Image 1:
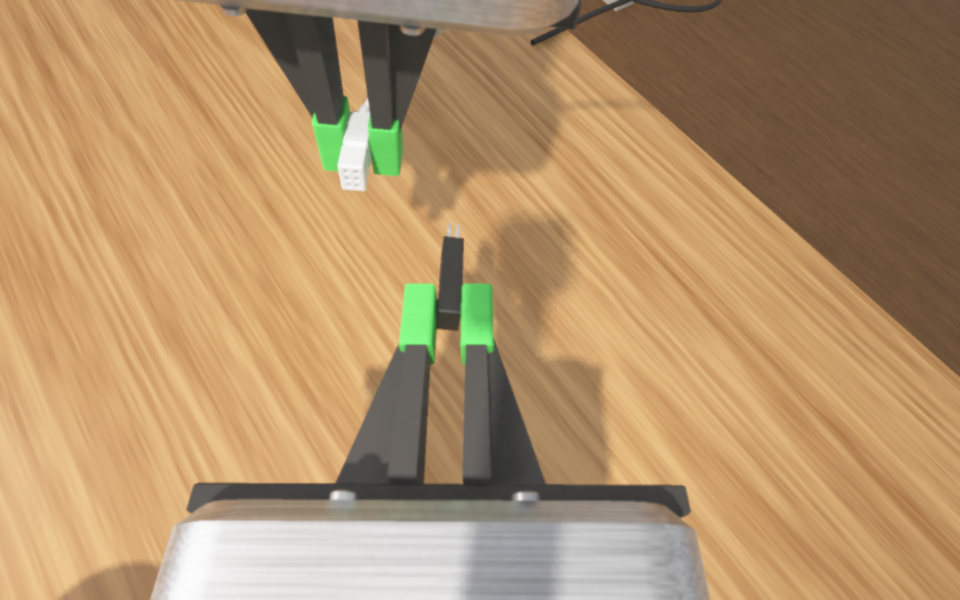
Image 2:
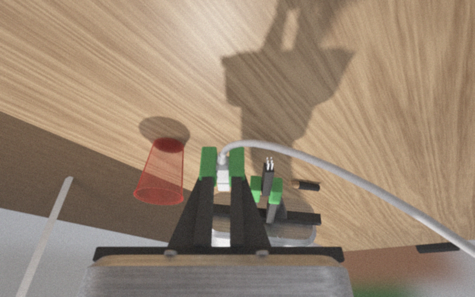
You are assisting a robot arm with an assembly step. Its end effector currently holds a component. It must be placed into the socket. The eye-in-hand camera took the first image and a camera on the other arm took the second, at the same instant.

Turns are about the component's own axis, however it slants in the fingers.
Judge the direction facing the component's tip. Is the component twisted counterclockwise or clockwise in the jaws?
Counterclockwise

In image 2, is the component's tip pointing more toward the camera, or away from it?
Toward

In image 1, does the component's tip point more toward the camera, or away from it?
Away

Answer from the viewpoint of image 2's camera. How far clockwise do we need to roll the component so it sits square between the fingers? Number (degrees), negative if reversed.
9

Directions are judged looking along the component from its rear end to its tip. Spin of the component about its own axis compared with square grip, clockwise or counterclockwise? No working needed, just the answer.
Clockwise
